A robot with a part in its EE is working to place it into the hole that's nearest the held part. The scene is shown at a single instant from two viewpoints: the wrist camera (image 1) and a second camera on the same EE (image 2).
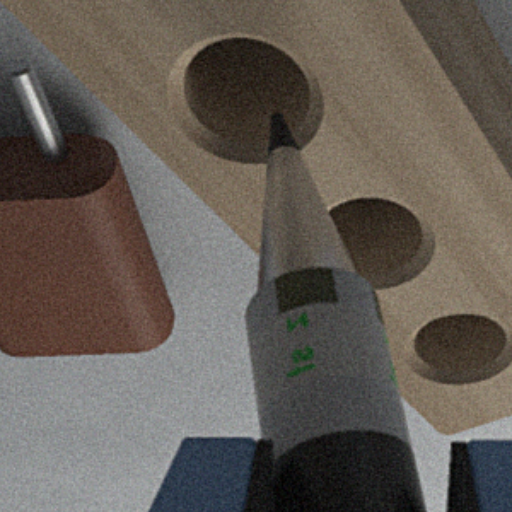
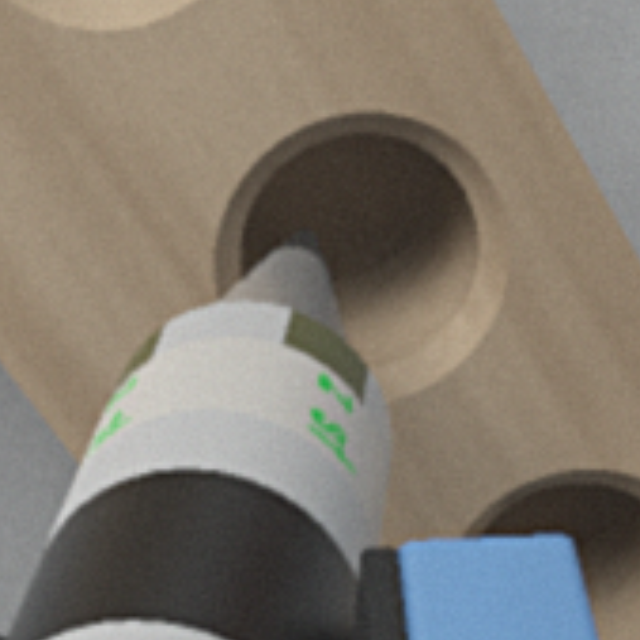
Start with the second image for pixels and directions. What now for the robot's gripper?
Swing the part's tail end 9 deg right and 3 deg farther from the camera, pivoting on its leading end. Shift the part 3 mm right and 3 mm farther from the camera. Then push it straight in.
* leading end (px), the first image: (277, 116)
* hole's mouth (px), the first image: (246, 103)
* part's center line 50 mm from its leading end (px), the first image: (332, 421)
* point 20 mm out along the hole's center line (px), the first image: (235, 210)
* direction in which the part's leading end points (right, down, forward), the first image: [-0.18, -0.85, 0.50]
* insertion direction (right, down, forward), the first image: [-0.01, -0.85, 0.52]
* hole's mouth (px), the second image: (362, 264)
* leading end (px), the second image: (305, 240)
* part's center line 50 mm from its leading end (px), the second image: (214, 563)
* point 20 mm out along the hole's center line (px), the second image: (395, 372)
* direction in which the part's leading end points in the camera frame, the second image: [0.11, -0.56, 0.82]
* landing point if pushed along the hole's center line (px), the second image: (305, 239)
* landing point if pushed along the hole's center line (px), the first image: (277, 115)
